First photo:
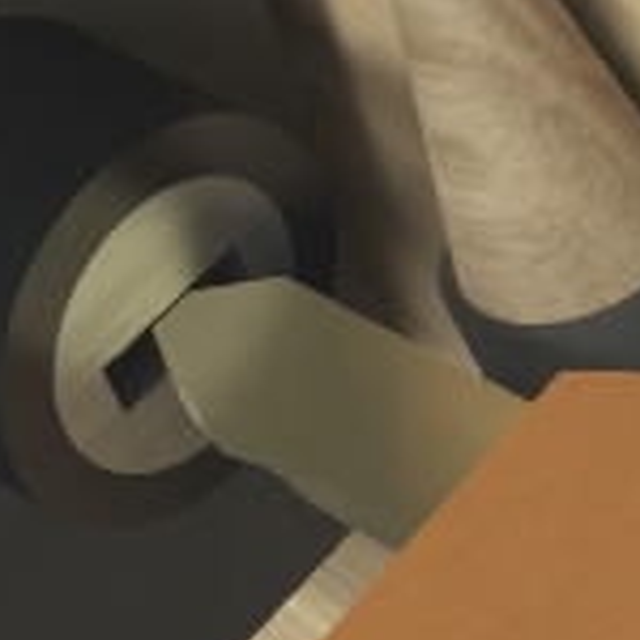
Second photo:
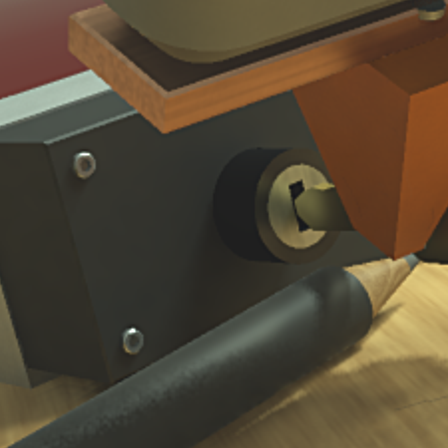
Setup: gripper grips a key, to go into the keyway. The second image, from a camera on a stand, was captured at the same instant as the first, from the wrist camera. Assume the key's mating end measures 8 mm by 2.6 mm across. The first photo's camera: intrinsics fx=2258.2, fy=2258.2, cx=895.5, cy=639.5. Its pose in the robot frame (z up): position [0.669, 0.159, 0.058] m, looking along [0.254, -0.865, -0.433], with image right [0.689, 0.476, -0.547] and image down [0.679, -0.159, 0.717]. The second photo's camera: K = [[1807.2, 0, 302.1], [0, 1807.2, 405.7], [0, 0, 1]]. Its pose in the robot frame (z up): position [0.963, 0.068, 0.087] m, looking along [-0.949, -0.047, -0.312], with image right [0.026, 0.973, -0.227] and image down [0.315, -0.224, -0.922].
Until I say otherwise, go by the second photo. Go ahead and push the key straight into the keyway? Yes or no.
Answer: Yes. It's lined up and straight, so slide it straight in.
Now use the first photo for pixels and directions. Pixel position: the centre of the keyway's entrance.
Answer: x=180, y=327
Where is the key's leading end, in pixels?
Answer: x=181, y=330
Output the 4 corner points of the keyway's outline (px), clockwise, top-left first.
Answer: x=100, y=368, x=234, y=241, x=255, y=289, x=125, y=415
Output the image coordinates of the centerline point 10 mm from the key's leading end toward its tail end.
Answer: x=349, y=420
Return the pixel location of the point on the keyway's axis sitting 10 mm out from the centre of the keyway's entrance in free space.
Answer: x=352, y=420
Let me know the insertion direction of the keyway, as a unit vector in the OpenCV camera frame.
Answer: [-0.84, -0.44, 0.33]
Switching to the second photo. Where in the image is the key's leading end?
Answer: x=301, y=205
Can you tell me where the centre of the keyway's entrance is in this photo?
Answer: x=300, y=206
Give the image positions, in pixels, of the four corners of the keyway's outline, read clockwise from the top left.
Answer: x=288, y=185, x=302, y=179, x=313, y=227, x=299, y=233
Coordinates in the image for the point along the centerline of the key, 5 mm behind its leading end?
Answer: x=321, y=205
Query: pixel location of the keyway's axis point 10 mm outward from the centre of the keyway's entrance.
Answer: x=338, y=207
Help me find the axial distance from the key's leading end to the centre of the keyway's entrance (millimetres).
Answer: 0.2 mm
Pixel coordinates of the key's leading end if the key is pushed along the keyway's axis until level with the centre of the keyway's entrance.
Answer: x=301, y=205
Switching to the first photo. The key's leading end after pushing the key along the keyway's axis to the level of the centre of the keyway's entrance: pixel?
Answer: x=178, y=328
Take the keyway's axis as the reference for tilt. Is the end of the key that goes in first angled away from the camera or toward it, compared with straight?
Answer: away
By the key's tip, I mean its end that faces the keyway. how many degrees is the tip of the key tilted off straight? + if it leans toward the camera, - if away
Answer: -2°
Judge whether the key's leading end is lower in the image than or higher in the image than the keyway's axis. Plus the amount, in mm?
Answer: Lower, 0.1 mm
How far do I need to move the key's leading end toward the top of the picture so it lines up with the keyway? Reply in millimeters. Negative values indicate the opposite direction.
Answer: +0.1
